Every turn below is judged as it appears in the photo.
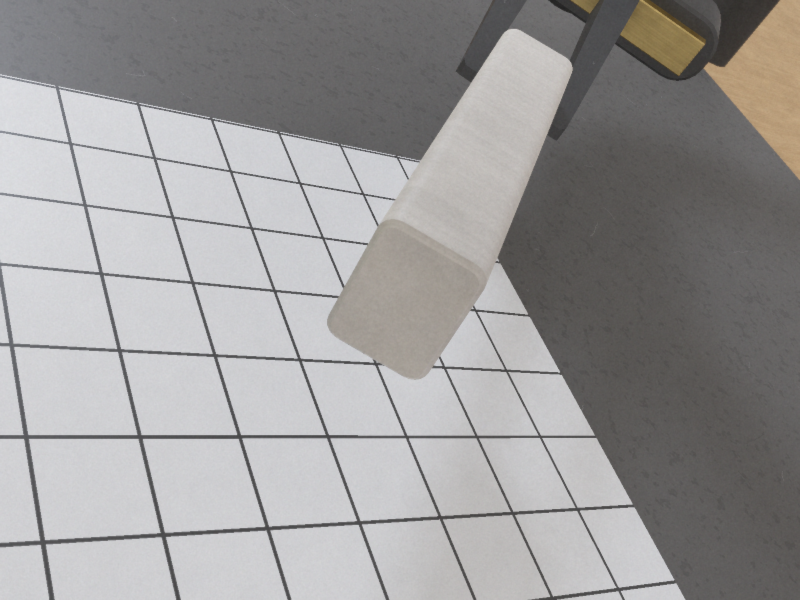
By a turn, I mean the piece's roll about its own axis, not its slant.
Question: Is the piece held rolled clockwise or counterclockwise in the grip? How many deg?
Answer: 4° counterclockwise
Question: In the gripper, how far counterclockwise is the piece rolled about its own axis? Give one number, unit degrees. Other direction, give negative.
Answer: 4
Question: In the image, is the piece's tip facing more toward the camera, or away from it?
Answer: toward
